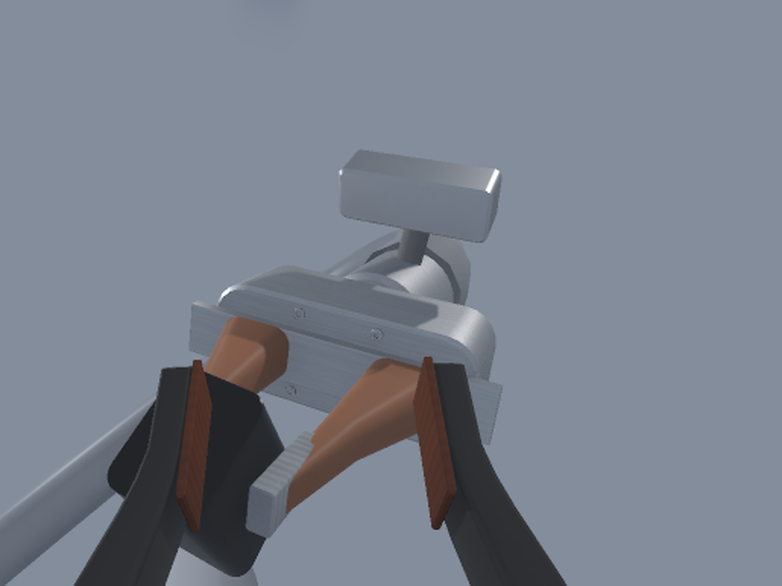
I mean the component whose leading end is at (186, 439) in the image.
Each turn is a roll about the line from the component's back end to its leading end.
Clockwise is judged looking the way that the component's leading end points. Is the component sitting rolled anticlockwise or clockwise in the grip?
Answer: anticlockwise
